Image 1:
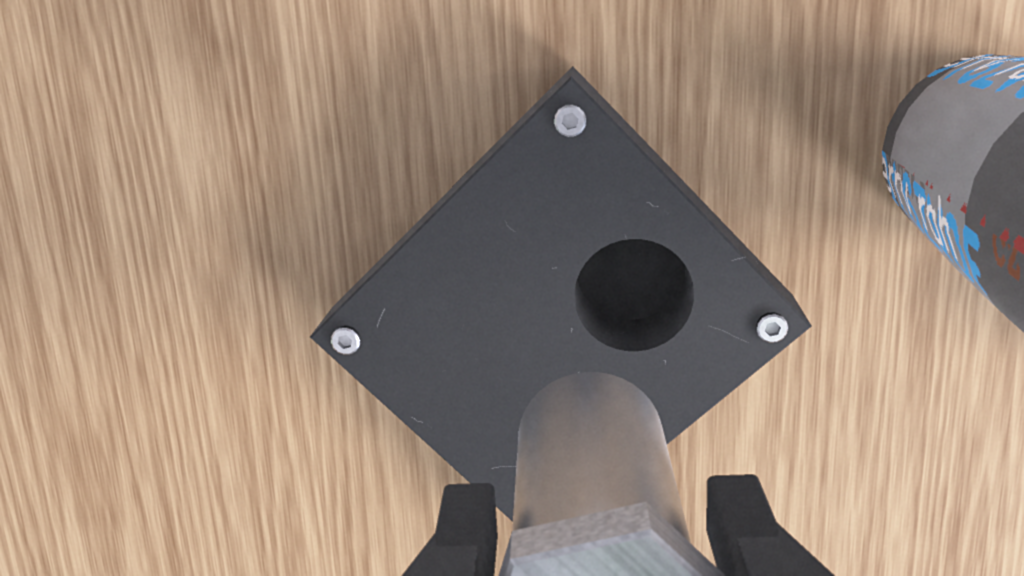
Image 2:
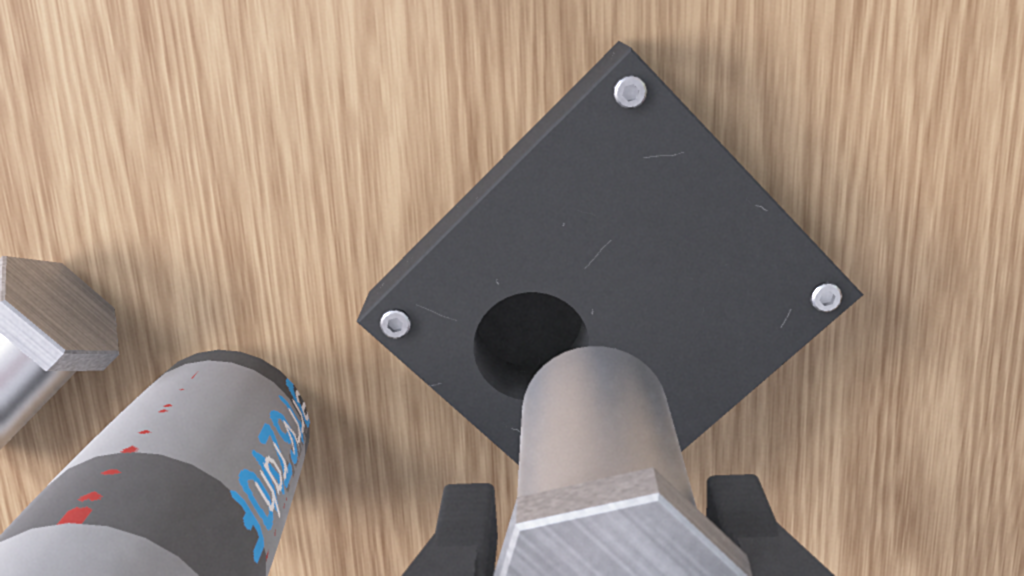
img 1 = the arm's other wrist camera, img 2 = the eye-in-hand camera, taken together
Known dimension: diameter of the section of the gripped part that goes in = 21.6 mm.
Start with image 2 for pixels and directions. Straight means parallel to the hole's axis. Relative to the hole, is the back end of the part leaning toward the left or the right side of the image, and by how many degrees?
Toward the left side, 2 degrees

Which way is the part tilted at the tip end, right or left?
Right

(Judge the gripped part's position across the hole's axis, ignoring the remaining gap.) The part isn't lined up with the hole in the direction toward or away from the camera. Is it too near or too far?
Too near

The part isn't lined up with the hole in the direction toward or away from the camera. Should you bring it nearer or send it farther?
Farther

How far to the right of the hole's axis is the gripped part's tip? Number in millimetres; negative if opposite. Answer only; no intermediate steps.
9.1
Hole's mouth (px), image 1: [633, 296]
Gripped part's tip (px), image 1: [590, 438]
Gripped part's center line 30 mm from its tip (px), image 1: [600, 553]
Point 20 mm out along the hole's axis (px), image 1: [638, 333]
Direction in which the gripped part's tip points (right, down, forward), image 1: [0.04, -0.31, 0.95]
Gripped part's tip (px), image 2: [594, 413]
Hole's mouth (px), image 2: [531, 347]
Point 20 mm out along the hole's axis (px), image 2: [534, 389]
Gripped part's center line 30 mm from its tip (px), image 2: [606, 523]
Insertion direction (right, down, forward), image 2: [-0.01, -0.31, 0.95]
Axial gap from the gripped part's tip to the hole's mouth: 45.2 mm
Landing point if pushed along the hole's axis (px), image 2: [573, 312]
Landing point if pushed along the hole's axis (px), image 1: [590, 330]

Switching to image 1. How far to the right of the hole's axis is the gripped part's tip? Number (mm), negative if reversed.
-8.7
